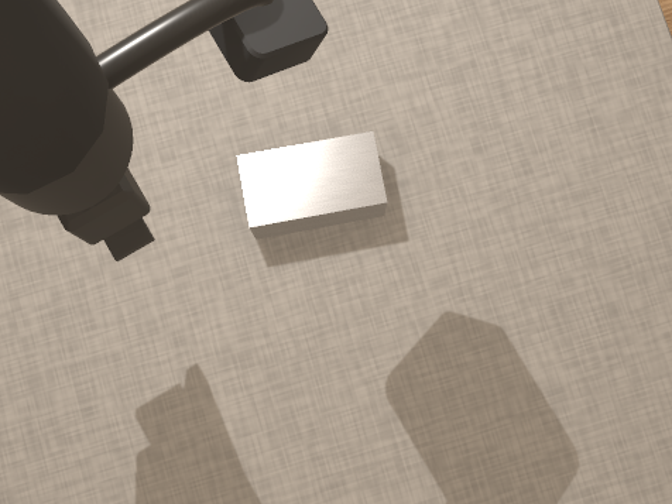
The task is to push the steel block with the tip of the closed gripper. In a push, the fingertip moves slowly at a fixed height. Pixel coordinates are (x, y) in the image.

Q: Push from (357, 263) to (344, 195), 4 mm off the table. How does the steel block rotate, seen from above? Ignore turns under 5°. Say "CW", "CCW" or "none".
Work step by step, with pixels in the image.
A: In the image, it goes mostly up.
The center of mass is at (312, 186). Projected to the push's height, it's at (313, 193).
The push's line passes right of the center of mass.
Pushing up, right of the center of mass, turns it counterclockwise.
Answer: CCW
